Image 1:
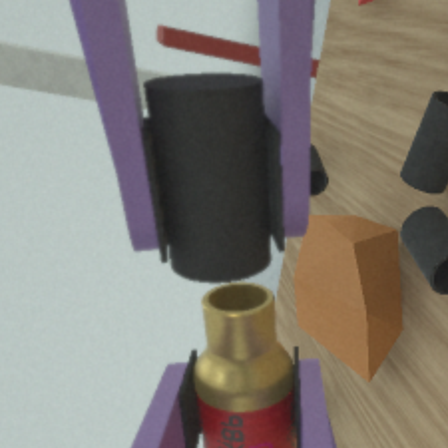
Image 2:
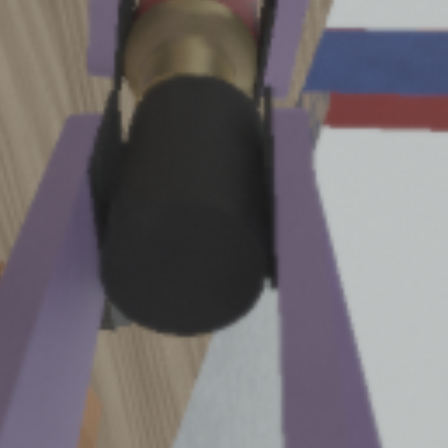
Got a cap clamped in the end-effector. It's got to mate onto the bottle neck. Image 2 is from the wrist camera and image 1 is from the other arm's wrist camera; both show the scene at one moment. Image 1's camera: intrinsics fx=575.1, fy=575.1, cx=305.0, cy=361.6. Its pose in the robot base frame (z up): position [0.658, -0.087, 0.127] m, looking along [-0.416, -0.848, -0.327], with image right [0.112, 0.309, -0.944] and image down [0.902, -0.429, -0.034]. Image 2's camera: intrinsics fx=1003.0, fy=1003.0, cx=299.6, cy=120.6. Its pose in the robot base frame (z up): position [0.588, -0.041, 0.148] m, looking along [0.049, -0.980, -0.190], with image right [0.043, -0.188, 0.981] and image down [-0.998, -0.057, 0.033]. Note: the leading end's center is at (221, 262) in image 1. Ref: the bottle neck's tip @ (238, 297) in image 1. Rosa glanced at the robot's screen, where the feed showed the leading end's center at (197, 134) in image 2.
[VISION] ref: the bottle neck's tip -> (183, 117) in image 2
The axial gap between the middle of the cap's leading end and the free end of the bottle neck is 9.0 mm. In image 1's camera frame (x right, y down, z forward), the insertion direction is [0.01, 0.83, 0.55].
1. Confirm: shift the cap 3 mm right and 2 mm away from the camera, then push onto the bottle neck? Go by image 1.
Yes. It's already straight, so go ahead.
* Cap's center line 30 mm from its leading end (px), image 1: (205, 93)
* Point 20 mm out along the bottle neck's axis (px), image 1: (229, 201)
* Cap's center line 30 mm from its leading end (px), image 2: (184, 261)
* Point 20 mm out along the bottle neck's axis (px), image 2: (174, 189)
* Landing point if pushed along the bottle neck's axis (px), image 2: (200, 104)
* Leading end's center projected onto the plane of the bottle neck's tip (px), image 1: (225, 303)
